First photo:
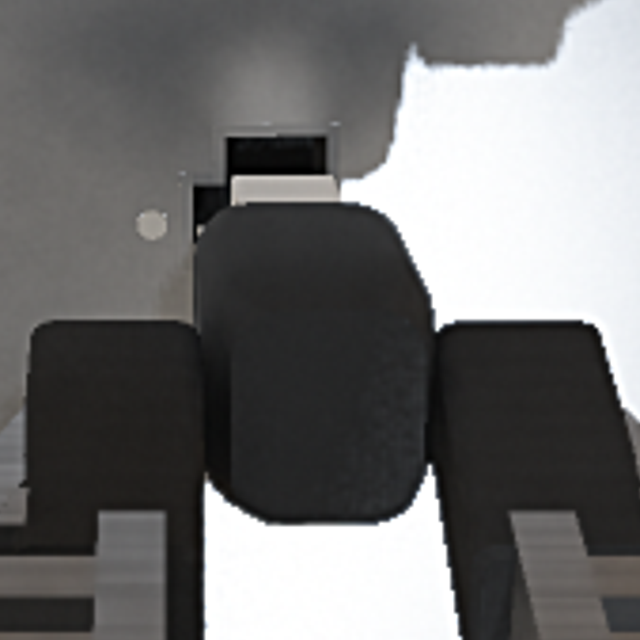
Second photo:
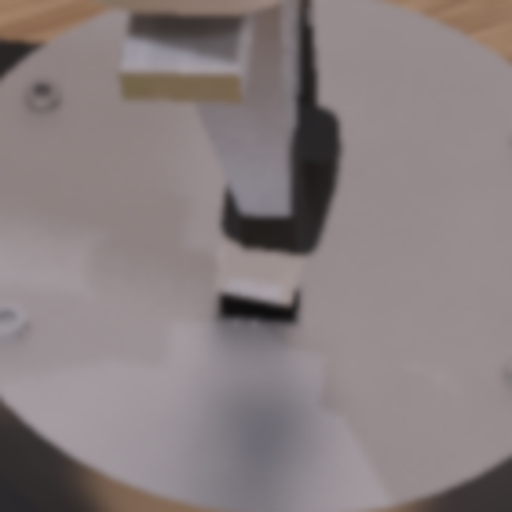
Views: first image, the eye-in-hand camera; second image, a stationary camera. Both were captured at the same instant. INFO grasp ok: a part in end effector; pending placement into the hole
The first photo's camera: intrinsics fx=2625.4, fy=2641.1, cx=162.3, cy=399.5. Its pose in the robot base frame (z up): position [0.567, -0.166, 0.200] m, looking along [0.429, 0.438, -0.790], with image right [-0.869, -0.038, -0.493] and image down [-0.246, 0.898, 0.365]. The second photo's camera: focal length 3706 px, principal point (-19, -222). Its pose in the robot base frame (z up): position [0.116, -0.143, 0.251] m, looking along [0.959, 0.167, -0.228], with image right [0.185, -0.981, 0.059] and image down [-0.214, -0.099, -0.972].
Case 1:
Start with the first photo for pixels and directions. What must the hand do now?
Swing the part's back end 7° farther from the camera, pivoting on its tip. Shift the part 0.0011 m closer to the camera. Then guide it straight in.
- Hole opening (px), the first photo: (276, 219)
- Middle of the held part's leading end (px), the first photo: (280, 261)
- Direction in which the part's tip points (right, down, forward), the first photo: [-0.03, -0.29, 0.96]
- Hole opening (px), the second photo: (259, 302)
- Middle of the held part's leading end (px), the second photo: (253, 280)
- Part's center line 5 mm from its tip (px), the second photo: (259, 260)
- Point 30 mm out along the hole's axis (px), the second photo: (269, 171)
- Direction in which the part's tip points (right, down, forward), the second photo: [-0.12, 0.70, 0.71]
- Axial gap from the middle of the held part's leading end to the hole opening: 0.0050 m
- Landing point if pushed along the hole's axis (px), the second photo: (252, 302)
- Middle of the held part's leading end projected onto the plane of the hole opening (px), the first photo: (276, 234)

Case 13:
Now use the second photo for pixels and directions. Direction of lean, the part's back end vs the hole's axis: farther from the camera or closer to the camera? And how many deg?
1° closer

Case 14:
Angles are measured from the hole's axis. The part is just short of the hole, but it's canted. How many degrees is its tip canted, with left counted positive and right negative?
+7°
